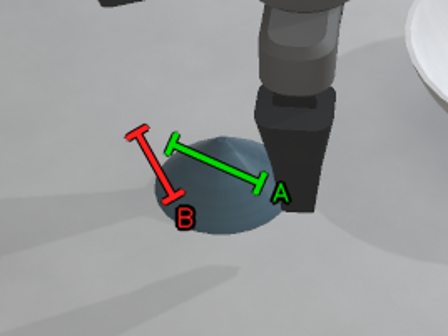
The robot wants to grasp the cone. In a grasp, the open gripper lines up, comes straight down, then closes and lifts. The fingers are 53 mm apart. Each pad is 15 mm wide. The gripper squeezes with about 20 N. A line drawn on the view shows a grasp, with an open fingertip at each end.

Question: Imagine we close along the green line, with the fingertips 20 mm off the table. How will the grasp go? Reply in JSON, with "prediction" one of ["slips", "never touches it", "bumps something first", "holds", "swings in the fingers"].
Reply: {"prediction": "slips"}
